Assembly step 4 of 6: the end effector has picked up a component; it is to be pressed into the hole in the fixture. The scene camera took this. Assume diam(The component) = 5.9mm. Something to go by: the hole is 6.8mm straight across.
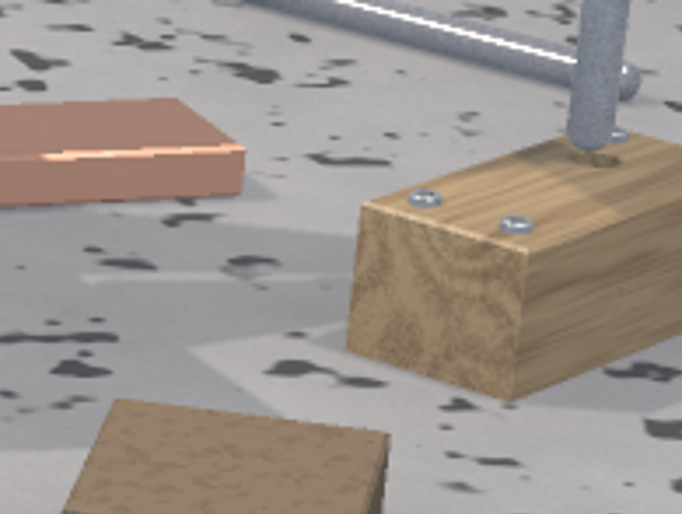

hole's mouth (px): x=595, y=159
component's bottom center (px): x=587, y=150
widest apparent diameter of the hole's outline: 54 px
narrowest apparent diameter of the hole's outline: 15 px
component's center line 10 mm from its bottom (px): x=597, y=73
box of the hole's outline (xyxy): [568, 151, 622, 167]
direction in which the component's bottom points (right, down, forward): [-0.06, 0.91, 0.42]
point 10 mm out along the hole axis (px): x=605, y=81
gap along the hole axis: 1.2 mm
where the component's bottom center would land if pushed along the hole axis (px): x=586, y=160
